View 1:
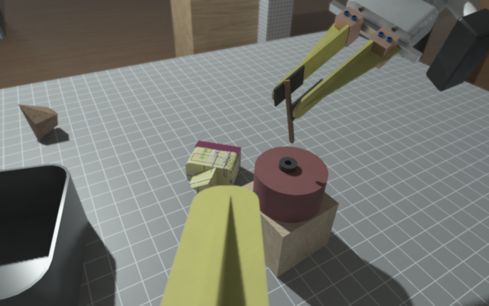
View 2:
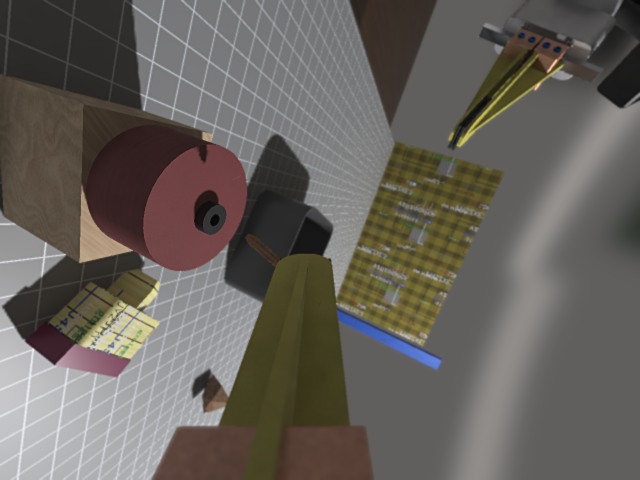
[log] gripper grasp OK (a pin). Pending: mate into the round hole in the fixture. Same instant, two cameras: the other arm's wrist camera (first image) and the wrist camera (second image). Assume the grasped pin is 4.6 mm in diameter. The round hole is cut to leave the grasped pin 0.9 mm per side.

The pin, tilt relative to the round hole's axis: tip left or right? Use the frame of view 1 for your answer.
Right
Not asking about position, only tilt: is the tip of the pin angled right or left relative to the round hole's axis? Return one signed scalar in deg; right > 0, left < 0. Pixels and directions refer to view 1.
11.8
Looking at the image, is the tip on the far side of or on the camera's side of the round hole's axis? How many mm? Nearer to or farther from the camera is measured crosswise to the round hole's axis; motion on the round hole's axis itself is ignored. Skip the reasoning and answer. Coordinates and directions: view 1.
Far side, 1.1 mm
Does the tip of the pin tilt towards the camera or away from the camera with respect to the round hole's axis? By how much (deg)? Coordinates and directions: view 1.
Towards, 12.6 degrees
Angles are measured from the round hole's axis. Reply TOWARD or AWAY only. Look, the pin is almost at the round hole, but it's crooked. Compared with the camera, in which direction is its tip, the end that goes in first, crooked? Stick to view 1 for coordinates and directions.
TOWARD
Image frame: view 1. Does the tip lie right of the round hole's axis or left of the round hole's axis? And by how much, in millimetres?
Right, 0.7 mm
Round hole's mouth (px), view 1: (288, 162)
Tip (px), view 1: (292, 142)
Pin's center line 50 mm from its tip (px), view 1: (287, 83)
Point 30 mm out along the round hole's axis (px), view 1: (292, 134)
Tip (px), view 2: (247, 236)
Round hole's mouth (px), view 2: (215, 220)
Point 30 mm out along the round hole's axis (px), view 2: (265, 242)
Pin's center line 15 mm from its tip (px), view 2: (270, 256)
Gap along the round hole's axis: 20.9 mm
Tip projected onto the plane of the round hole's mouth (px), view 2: (213, 220)
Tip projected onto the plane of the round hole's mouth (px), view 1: (289, 162)
